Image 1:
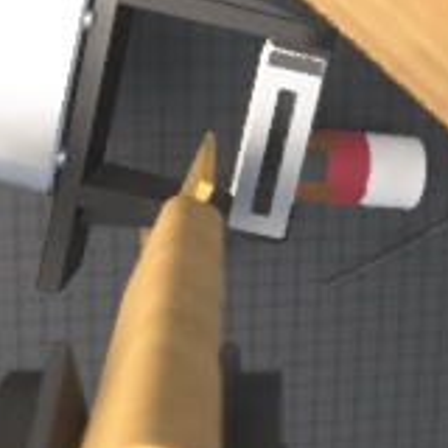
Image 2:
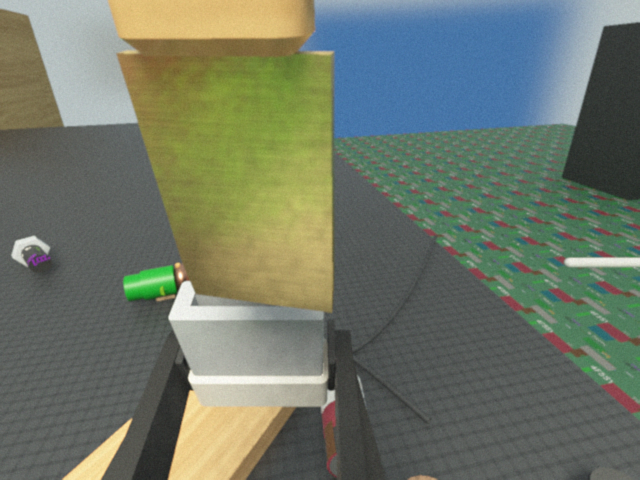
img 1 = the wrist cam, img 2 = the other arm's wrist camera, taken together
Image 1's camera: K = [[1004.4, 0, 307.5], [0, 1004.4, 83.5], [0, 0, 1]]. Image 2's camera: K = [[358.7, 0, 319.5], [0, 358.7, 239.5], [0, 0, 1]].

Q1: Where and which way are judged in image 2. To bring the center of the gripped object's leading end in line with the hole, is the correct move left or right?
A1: left
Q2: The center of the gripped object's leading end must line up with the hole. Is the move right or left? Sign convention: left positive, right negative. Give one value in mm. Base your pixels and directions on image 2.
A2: 3
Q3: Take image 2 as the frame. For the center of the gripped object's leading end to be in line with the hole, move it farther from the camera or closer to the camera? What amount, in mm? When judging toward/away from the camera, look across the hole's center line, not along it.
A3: farther, 18 mm
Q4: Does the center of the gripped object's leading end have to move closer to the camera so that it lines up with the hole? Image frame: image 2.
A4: no
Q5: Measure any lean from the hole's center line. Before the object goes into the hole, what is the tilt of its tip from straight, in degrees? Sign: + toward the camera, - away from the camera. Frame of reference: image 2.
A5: +5°
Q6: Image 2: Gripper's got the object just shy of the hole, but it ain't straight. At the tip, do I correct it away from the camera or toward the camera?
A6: Away
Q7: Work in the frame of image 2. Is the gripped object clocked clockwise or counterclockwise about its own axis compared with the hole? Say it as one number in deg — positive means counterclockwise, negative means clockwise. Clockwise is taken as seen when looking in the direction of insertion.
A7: -12
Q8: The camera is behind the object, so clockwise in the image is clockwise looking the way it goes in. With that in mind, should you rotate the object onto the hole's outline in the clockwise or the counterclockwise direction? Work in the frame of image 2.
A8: Rotate it in the counterclockwise direction.
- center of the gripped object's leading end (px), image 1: (184, 190)
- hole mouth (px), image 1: (274, 153)
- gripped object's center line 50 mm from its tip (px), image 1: (170, 276)
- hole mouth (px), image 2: (249, 299)
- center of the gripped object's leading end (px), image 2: (262, 301)
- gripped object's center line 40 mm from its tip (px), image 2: (223, 64)
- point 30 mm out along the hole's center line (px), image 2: (230, 200)
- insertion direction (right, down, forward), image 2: [0.00, 0.77, 0.64]
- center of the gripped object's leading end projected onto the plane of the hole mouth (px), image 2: (270, 357)
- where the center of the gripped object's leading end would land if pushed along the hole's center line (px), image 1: (194, 167)
